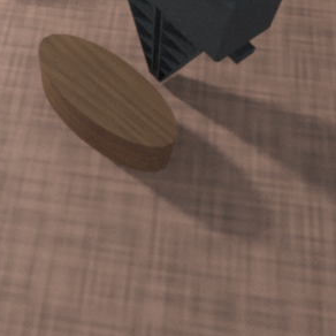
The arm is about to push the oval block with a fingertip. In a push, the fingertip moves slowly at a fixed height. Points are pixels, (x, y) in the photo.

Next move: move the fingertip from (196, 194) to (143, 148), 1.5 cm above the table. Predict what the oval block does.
It slides along with almost no turn.
